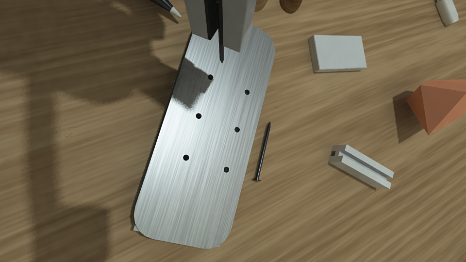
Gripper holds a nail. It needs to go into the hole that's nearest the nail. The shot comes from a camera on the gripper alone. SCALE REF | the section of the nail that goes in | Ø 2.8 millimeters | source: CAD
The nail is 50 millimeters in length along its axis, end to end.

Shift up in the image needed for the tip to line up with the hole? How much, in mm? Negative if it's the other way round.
-1.0
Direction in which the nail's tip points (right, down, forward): [-0.02, 0.36, 0.93]
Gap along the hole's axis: 26.0 mm
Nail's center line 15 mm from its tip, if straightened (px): (230, 54)
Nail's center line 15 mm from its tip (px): (221, 47)
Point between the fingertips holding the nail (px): (220, 33)
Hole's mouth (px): (210, 77)
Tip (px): (222, 63)
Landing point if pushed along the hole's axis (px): (209, 75)

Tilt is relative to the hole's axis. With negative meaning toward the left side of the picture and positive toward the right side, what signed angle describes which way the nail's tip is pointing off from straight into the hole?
+20°

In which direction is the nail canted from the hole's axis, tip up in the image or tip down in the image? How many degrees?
Down, 15 degrees
